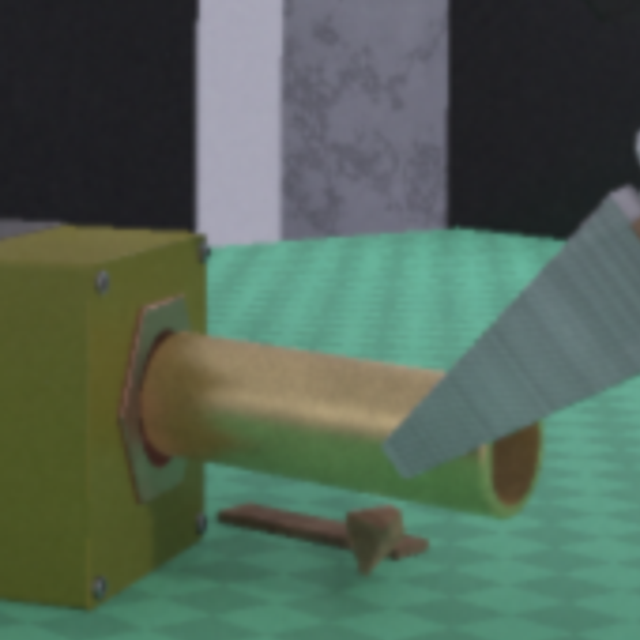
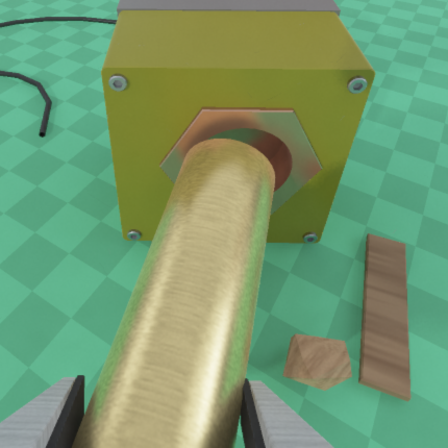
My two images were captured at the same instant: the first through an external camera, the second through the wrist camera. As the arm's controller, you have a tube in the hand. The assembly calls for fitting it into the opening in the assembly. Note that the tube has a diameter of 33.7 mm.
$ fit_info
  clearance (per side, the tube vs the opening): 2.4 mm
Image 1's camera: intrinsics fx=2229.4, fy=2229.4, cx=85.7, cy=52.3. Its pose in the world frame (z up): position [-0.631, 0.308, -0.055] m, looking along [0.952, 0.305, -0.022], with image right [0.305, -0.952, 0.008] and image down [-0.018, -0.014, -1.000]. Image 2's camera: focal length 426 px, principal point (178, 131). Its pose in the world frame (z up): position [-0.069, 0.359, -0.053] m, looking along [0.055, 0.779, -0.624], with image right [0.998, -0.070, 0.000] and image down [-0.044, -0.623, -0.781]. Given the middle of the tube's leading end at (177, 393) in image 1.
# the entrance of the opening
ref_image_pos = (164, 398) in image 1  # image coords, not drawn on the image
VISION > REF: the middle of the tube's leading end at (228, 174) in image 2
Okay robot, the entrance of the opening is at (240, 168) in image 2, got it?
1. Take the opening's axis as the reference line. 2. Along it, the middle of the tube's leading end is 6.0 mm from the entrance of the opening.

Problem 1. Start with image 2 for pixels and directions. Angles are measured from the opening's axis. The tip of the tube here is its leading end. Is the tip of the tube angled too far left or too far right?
Too far right
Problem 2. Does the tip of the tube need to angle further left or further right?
Further left
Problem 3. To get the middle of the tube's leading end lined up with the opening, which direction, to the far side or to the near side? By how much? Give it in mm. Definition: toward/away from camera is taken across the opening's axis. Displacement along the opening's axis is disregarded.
Far side, 3 mm
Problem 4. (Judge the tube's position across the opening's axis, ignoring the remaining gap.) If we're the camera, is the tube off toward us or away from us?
toward us
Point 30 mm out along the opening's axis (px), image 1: (267, 406)
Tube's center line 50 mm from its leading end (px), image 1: (334, 420)
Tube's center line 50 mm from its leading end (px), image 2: (194, 299)
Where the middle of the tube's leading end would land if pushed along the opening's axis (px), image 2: (227, 162)
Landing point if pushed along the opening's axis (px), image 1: (157, 391)
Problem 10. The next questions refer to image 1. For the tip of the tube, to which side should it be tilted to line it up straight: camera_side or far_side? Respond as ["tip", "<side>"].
["tip", "camera_side"]
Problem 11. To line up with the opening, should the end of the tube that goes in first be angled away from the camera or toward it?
toward
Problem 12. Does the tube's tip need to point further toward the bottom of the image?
Yes
